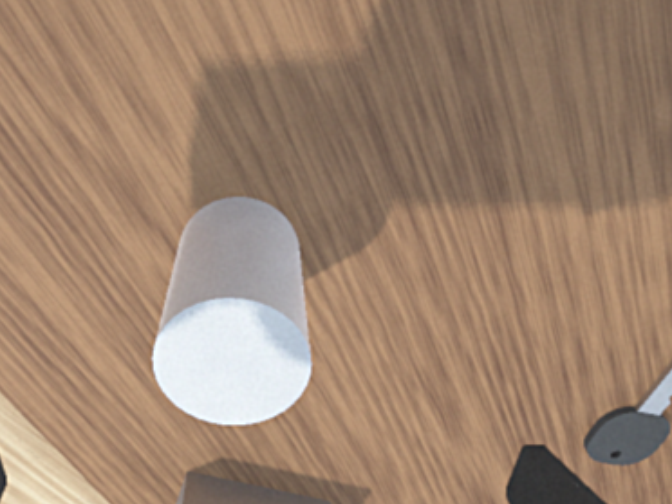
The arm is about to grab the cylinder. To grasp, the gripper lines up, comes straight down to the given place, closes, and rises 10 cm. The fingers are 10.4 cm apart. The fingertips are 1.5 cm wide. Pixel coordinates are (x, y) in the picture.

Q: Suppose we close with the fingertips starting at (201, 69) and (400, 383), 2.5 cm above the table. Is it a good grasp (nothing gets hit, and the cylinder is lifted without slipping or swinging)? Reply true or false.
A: false
